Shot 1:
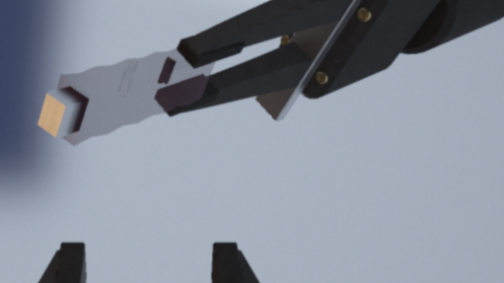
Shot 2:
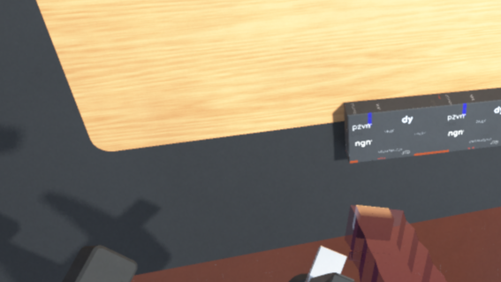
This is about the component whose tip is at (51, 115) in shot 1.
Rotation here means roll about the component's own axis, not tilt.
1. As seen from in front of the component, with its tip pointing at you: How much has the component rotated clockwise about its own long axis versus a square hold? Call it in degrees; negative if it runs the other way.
-12
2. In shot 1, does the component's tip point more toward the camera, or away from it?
Toward
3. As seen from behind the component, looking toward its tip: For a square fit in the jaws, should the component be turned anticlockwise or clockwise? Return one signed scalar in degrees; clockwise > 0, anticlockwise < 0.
-12
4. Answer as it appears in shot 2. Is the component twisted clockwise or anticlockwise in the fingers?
Clockwise
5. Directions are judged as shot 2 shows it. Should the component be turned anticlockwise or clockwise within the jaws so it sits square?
Anticlockwise
